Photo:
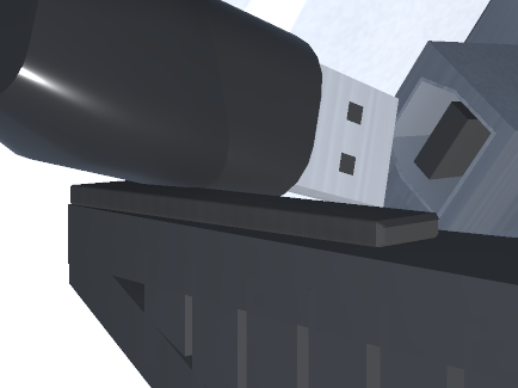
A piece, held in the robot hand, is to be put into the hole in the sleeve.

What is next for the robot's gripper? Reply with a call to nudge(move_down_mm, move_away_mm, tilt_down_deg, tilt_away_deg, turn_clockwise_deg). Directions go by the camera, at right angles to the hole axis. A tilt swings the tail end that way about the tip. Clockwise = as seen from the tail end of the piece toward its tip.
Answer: nudge(-0.3, -1.0, 12, 13, 39)
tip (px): (350, 150)
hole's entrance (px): (433, 141)
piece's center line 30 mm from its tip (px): (32, 43)
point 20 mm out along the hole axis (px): (236, 154)
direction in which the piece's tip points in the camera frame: [0.47, 0.23, 0.85]
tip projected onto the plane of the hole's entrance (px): (424, 145)
